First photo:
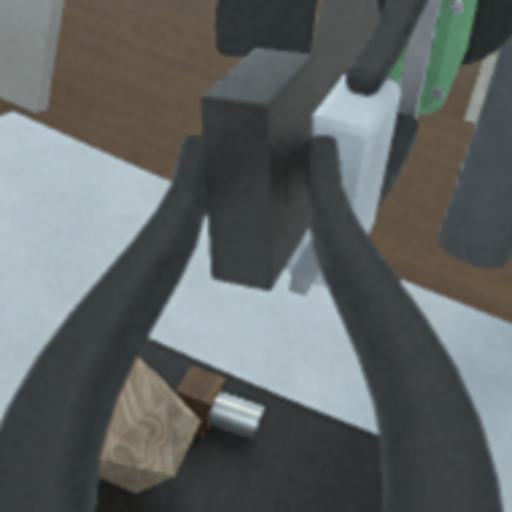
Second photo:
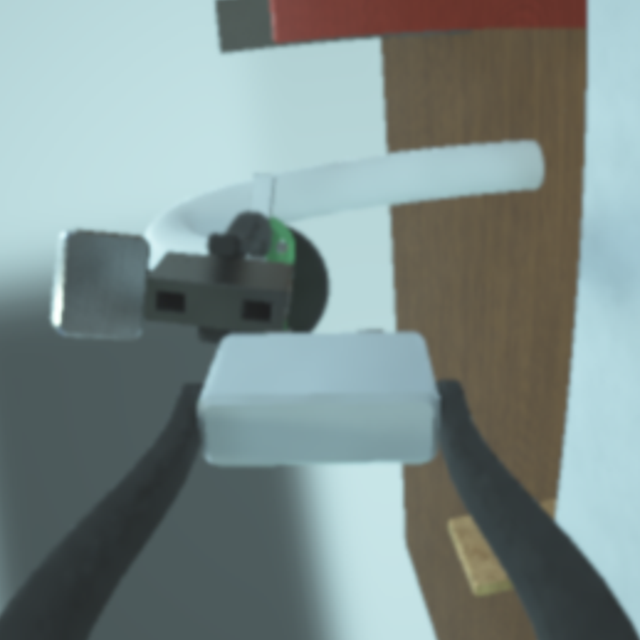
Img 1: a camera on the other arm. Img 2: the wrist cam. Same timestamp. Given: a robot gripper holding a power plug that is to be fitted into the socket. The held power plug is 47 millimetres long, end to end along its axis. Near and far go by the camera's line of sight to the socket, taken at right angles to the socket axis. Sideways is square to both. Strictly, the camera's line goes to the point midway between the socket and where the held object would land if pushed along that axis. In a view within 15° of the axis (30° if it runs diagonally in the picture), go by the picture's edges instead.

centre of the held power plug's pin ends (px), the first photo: (304, 244)
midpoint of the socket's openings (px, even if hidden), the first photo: (284, 139)
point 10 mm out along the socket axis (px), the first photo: (300, 119)
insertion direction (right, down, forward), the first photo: [-0.31, 0.41, -0.86]
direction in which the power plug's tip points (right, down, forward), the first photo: [-0.31, 0.41, -0.86]
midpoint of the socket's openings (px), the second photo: (213, 306)
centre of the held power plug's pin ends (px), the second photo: (324, 336)
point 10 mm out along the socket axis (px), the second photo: (207, 321)
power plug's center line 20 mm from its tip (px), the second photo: (322, 372)
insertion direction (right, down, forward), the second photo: [-0.03, -0.42, 0.91]
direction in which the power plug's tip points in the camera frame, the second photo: [-0.03, -0.42, 0.91]
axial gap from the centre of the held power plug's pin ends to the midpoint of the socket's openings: 7.4 mm
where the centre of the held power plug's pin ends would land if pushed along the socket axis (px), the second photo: (325, 325)
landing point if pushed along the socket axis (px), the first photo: (293, 263)

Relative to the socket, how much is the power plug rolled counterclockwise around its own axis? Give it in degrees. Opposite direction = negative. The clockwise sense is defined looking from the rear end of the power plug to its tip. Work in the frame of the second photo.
8

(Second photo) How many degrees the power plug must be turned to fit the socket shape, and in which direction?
8° clockwise
